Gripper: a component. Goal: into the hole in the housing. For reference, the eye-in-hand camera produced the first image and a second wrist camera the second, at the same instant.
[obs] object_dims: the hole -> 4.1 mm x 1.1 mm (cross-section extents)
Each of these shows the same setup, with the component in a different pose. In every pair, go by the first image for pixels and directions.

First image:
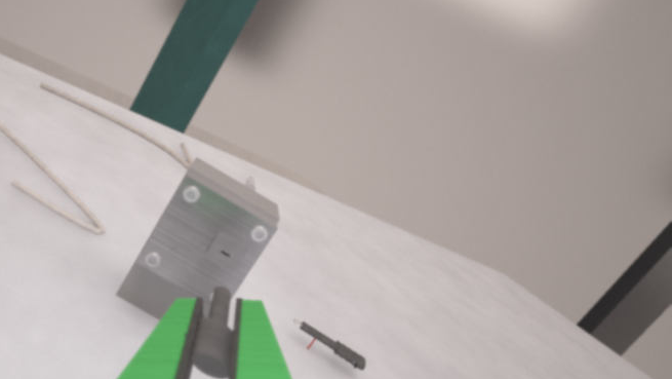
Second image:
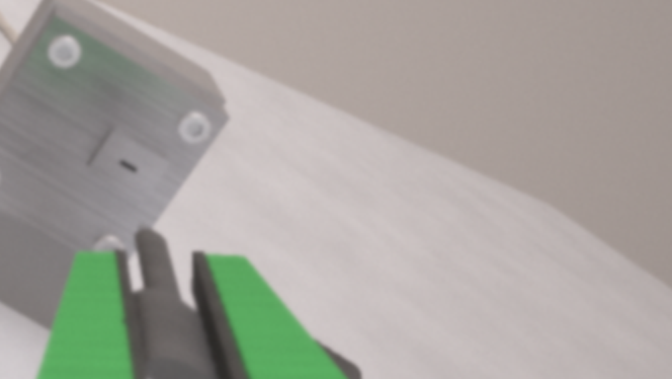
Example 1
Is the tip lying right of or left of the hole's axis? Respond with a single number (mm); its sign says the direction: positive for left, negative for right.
-1.4
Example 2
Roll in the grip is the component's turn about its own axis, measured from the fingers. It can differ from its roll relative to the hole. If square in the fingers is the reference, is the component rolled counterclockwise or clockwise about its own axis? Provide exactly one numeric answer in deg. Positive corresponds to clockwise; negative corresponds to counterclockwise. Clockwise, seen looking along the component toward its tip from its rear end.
30
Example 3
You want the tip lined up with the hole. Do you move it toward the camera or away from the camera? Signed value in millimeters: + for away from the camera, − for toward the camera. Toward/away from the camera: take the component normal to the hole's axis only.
-0.5

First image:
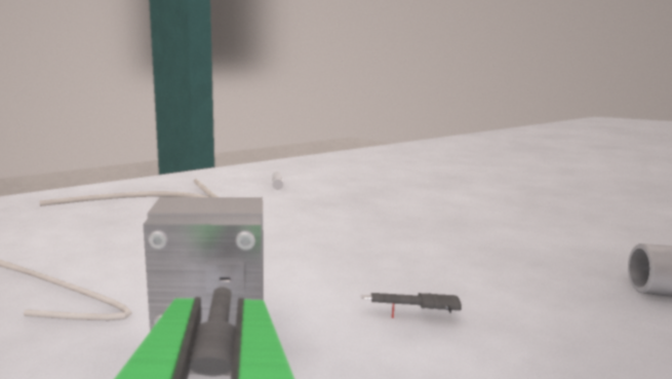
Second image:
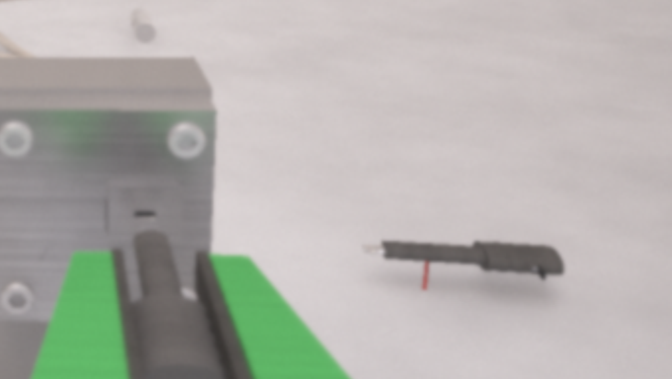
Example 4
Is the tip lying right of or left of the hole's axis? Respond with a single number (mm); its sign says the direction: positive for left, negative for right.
0.0
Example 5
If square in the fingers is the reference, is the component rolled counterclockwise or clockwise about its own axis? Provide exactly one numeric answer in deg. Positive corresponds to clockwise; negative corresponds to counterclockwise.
0
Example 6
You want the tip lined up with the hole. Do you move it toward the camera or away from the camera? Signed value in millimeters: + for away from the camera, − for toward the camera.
-0.1

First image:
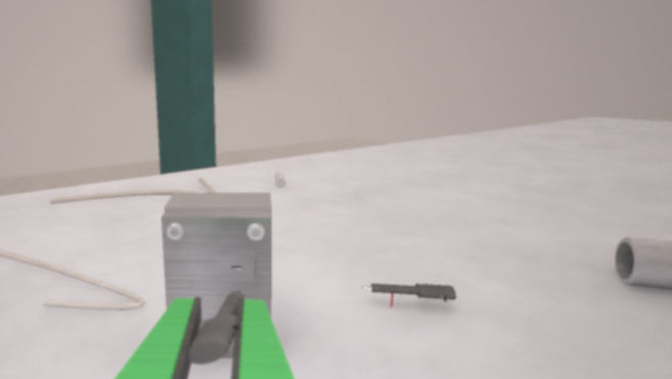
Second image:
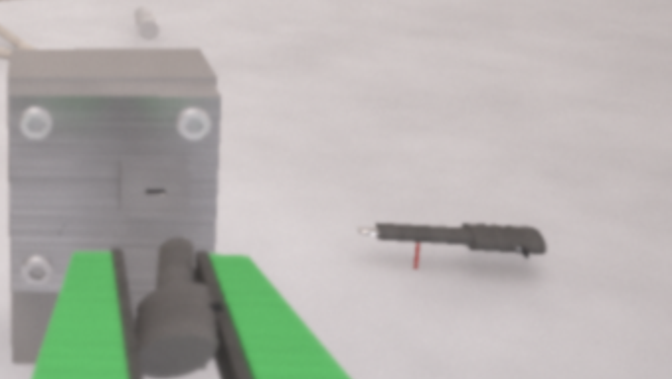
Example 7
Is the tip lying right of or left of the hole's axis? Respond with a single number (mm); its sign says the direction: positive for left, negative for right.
-1.4
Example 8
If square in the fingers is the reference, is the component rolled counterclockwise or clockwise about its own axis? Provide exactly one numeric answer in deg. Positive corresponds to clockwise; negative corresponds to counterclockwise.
-21

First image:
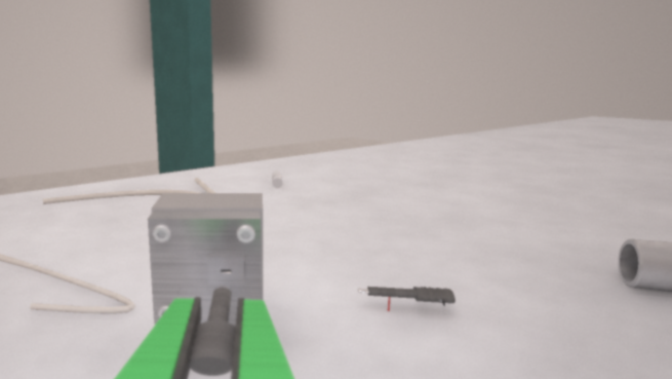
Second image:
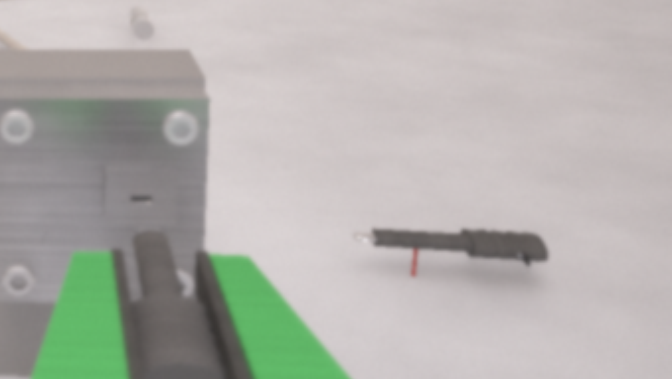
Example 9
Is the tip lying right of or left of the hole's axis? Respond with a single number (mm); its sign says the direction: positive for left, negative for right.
0.0
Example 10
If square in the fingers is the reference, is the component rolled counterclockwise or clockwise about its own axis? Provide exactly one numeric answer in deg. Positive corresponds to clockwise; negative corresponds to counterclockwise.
0
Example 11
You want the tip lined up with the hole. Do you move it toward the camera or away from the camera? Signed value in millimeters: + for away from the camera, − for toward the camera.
0.0

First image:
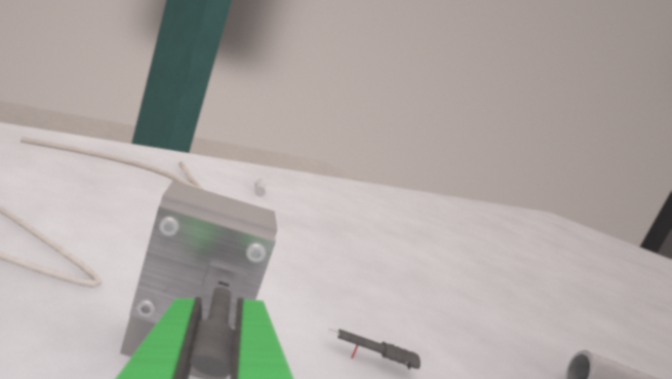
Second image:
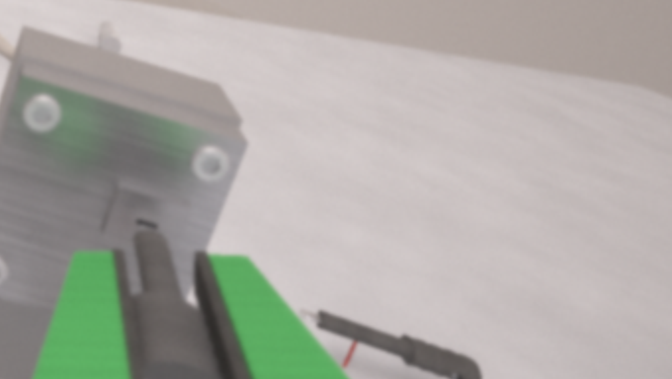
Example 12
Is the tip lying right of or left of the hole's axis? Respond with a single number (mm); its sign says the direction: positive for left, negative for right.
0.0
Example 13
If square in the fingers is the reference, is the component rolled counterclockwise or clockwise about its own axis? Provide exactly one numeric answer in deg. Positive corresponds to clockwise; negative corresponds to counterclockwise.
18
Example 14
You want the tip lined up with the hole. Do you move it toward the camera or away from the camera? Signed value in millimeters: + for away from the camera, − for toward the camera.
-0.1

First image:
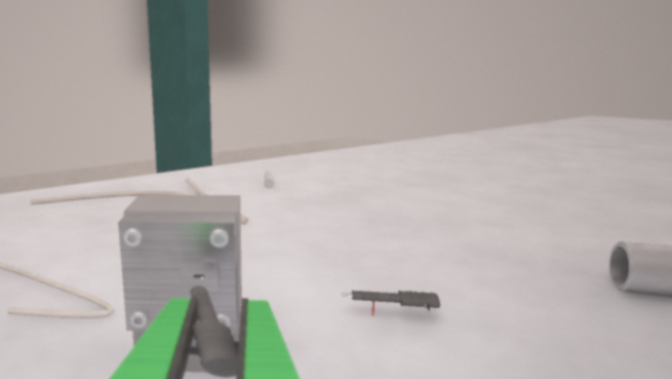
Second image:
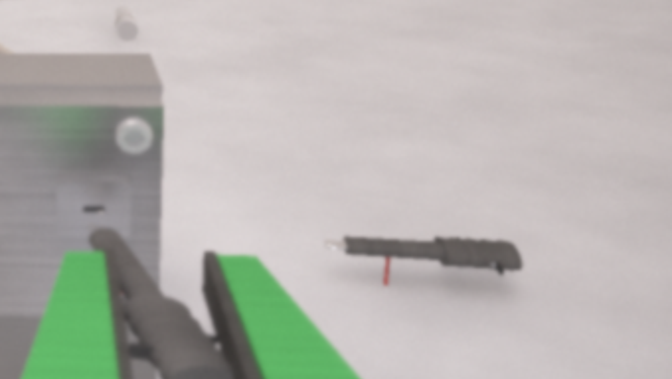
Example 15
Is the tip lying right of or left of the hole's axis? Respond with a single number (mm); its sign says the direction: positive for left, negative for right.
0.0
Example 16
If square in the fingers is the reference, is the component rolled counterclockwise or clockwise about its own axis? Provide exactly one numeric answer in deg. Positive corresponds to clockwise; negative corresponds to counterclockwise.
18
